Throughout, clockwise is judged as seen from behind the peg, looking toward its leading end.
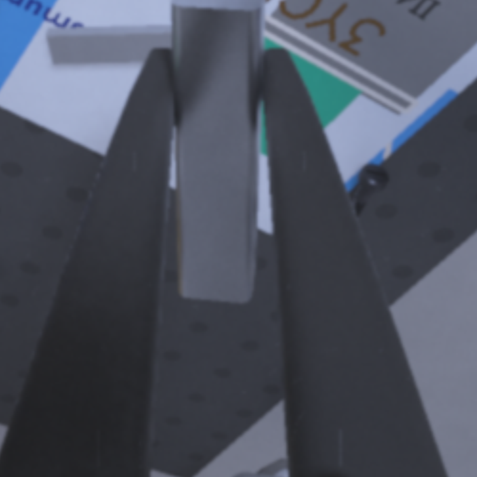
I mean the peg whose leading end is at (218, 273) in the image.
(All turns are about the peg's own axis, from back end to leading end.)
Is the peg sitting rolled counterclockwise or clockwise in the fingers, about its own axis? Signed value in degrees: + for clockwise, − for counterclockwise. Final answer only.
7

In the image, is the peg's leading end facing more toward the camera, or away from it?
Away
